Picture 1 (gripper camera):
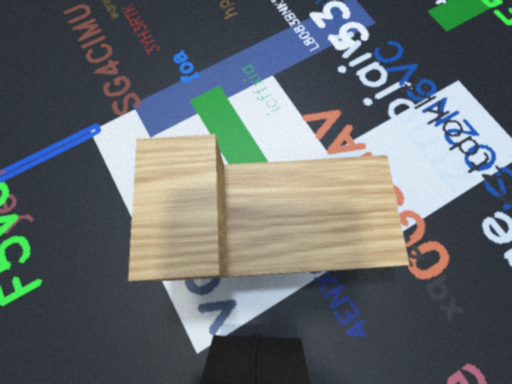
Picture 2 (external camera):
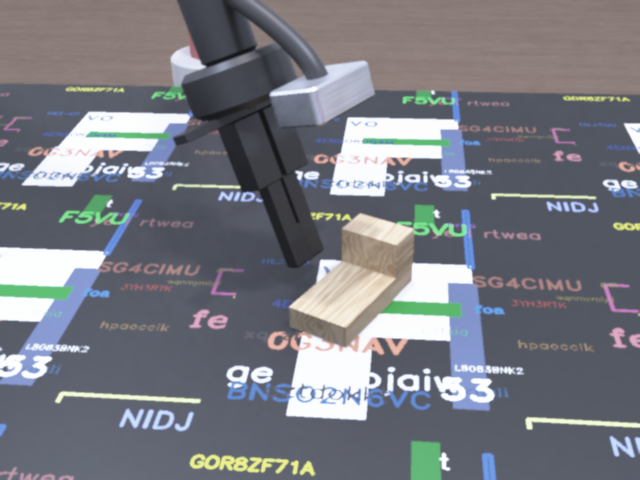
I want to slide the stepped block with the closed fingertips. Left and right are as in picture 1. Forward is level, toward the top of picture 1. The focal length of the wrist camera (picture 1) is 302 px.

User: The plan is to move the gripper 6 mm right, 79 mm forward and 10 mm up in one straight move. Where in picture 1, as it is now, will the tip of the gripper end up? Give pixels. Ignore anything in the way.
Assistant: (272, 127)

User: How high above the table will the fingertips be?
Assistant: 24 mm

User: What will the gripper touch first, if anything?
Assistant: The stepped block
